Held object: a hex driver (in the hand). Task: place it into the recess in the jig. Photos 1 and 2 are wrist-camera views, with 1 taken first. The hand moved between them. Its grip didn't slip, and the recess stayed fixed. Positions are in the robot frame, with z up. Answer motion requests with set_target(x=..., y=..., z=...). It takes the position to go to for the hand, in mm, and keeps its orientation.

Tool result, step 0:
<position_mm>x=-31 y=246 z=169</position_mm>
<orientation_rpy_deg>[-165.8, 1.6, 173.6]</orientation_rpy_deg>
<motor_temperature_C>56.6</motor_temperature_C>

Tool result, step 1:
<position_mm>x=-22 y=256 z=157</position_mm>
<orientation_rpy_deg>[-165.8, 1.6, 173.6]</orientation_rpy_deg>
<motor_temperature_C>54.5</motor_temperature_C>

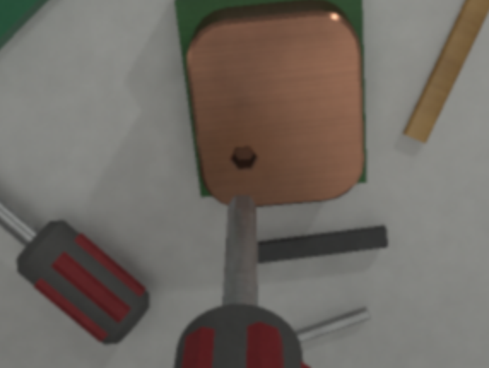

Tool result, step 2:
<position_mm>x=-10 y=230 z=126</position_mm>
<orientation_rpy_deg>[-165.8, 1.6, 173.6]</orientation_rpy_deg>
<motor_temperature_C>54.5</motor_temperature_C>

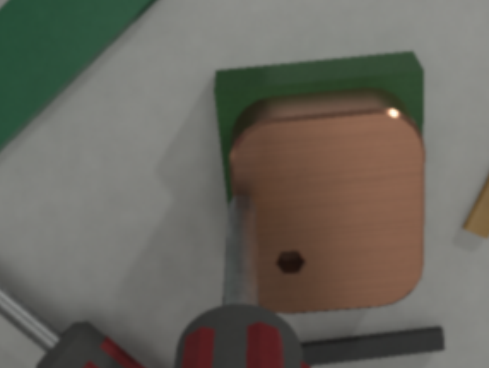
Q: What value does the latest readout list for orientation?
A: [-165.8, 1.6, 173.6]

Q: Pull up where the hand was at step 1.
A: x=-22 y=256 z=157
